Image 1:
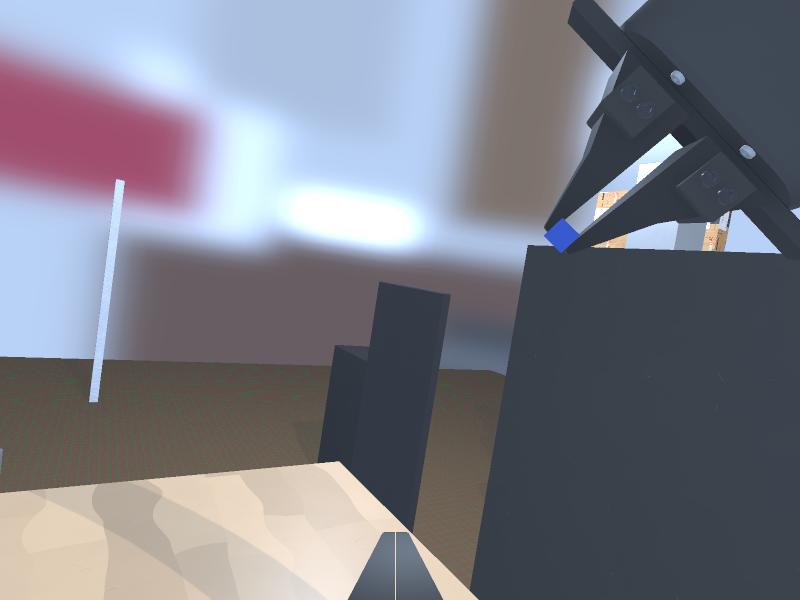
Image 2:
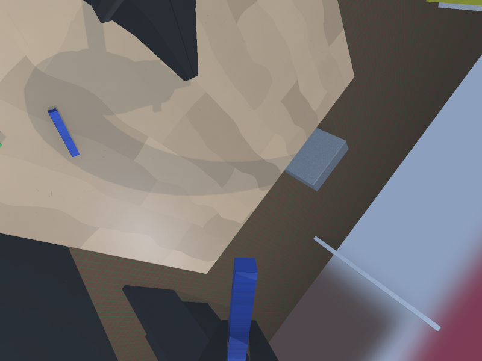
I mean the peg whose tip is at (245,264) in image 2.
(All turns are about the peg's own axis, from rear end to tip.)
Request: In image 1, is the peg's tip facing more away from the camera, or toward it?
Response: toward
